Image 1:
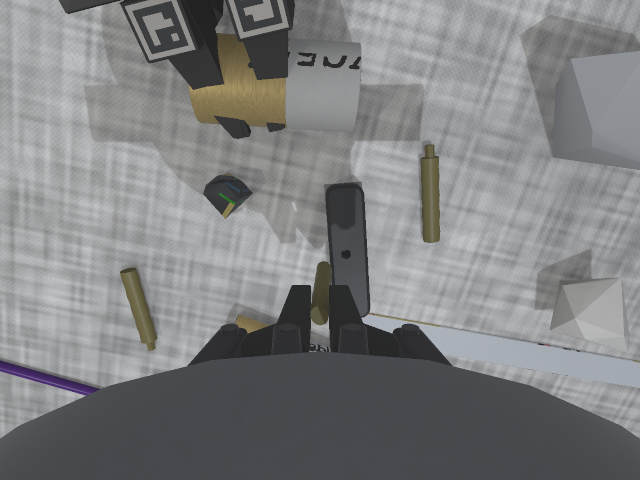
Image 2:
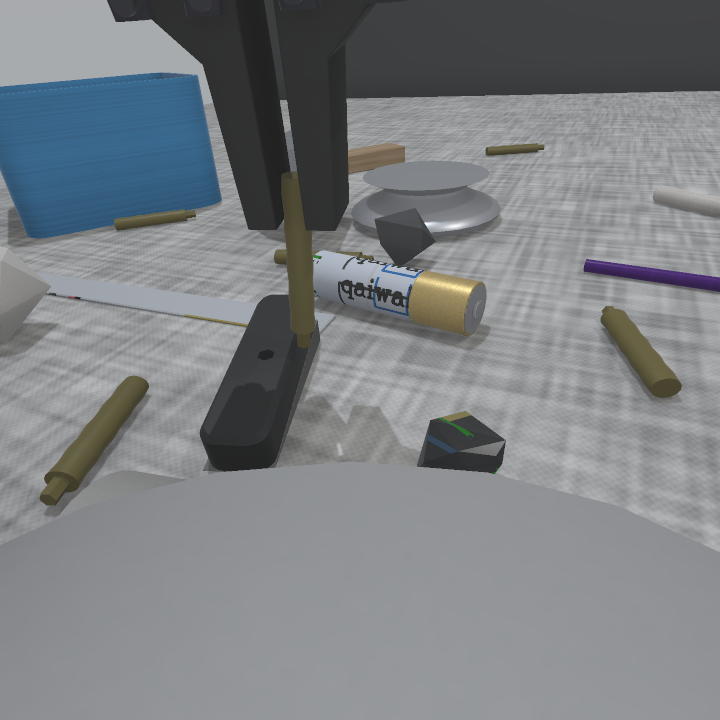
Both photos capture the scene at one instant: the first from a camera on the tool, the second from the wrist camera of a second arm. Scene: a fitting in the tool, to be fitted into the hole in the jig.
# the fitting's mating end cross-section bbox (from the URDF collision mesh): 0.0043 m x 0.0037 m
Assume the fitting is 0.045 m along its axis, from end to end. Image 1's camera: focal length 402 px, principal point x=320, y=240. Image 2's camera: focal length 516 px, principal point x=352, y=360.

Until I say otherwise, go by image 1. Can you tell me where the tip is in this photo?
x=324, y=264
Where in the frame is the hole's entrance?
x=346, y=254
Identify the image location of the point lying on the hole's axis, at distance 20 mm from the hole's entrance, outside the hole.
x=349, y=266
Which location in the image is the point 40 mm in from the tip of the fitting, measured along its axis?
x=320, y=308
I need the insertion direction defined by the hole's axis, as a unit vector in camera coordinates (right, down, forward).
[0.00, -0.21, 0.98]
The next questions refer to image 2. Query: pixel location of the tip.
x=304, y=344
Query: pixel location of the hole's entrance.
x=266, y=354
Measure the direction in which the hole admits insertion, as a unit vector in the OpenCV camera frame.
[0.08, 0.77, 0.64]
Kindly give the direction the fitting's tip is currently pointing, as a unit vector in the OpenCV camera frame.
[0.00, 0.84, 0.54]
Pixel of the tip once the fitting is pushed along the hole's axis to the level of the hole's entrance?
x=304, y=345
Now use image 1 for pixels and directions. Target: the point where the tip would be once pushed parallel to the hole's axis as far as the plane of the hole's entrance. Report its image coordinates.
x=324, y=264
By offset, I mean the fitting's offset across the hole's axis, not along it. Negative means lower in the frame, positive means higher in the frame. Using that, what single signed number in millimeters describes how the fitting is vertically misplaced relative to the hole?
-4.9 mm
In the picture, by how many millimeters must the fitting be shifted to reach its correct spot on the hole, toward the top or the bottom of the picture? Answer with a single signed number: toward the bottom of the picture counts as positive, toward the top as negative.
-4.9 mm
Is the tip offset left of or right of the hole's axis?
left
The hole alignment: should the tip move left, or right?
right
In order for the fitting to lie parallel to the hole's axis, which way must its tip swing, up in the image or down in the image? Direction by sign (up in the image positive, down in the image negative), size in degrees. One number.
-8
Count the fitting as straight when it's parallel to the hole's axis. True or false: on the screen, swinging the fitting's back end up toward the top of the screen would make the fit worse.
False
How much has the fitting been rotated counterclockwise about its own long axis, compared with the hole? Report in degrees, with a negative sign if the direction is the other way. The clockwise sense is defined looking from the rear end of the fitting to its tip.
13
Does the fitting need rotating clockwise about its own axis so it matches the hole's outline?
yes
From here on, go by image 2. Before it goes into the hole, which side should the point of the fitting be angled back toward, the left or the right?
It should be angled back toward the right.
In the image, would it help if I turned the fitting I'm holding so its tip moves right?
Yes
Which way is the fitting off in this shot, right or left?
It's off to the right.
